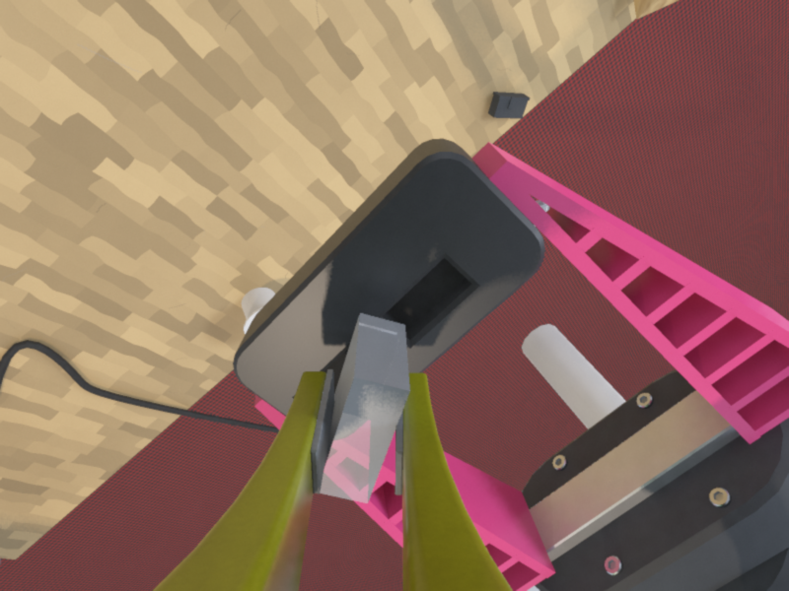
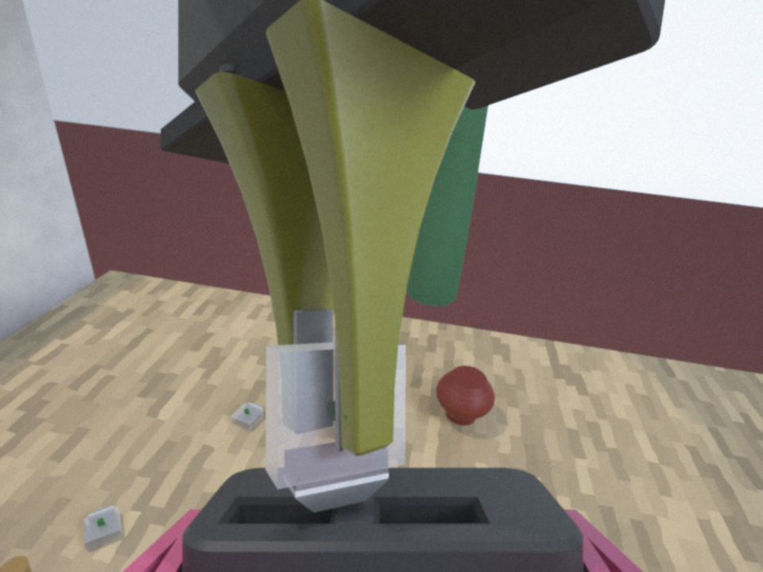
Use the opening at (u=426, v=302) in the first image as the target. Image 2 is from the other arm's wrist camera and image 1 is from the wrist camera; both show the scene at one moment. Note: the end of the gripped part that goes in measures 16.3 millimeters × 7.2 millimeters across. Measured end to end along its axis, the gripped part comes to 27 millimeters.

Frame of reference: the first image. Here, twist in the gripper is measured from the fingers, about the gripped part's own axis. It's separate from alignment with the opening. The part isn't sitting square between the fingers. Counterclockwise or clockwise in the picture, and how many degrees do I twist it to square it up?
Counterclockwise, 16°
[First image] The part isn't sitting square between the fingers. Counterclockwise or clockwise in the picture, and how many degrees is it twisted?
Clockwise, 16°
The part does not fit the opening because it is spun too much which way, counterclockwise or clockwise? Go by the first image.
counterclockwise
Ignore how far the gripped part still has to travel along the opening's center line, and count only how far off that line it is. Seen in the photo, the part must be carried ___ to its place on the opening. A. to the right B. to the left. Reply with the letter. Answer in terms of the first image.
A
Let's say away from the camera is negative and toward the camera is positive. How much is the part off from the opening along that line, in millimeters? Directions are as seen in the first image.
-10.5 mm
